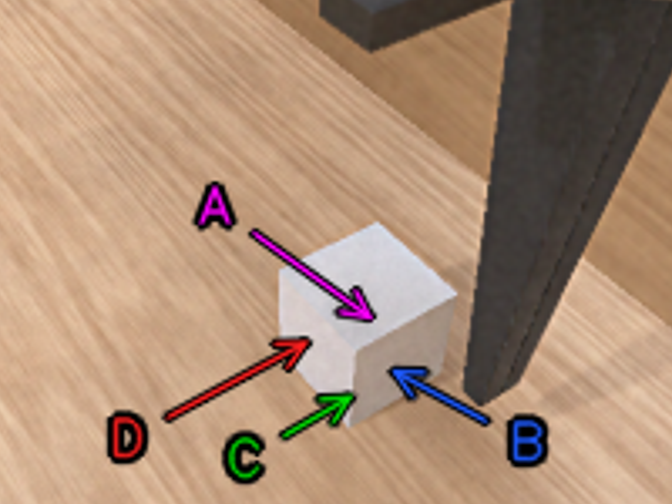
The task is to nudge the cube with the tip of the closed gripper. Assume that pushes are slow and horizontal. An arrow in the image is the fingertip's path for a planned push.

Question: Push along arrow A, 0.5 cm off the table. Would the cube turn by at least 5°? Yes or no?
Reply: Yes
